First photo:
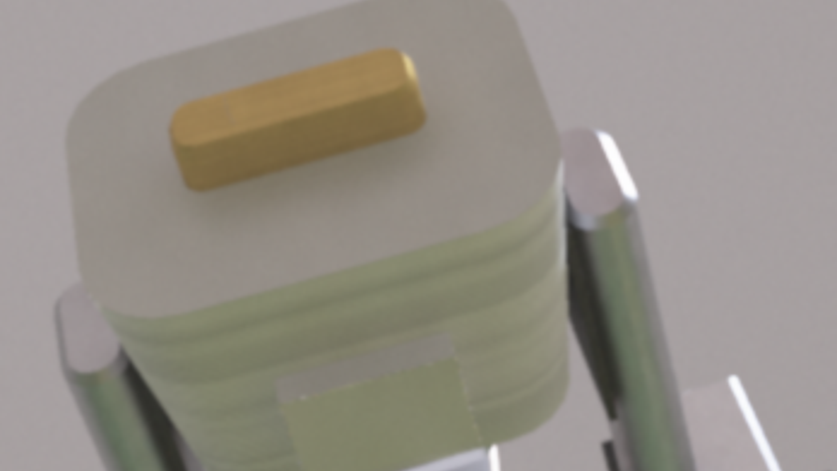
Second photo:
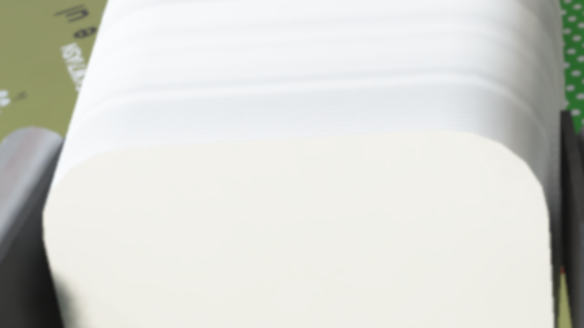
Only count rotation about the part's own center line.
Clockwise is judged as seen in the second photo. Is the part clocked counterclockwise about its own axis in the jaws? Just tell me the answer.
Yes

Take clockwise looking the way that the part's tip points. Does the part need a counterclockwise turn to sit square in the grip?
No

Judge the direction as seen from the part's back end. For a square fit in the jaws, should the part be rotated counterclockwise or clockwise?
Clockwise

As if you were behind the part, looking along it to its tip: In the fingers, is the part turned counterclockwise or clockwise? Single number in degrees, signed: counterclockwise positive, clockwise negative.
2
